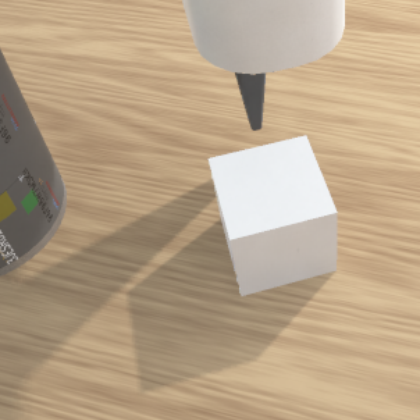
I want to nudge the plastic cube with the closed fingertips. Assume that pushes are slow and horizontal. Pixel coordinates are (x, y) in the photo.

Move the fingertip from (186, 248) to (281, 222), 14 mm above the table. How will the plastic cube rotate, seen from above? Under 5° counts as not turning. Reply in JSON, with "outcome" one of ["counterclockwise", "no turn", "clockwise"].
{"outcome": "no turn"}
